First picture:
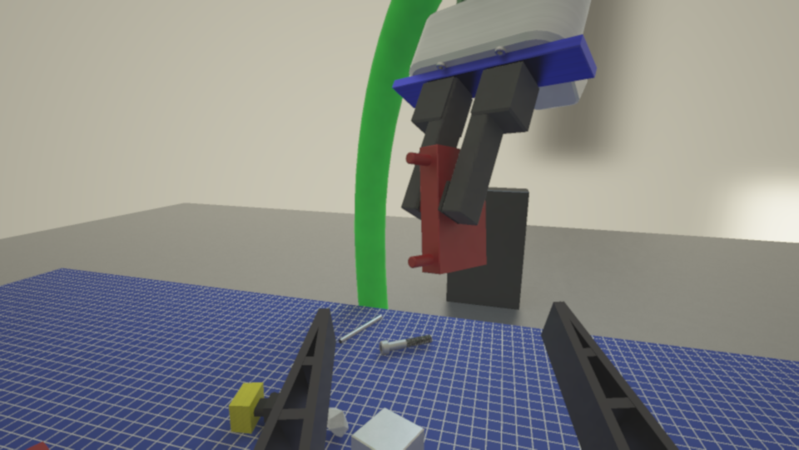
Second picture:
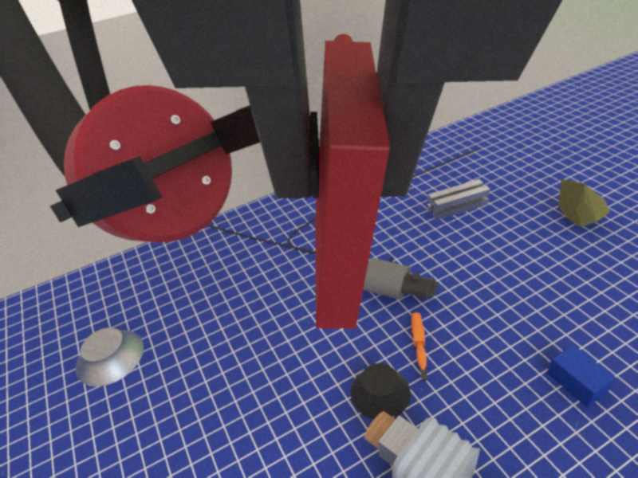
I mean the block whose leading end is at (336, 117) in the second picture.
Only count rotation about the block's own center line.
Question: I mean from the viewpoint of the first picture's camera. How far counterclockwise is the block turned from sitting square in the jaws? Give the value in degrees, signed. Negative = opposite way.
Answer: 4

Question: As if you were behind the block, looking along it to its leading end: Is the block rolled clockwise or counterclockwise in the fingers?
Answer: Clockwise

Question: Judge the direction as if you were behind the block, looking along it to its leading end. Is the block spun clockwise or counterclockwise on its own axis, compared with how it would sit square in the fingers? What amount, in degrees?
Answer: 4 deg clockwise

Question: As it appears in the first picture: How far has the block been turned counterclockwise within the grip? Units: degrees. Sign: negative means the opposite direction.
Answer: 4
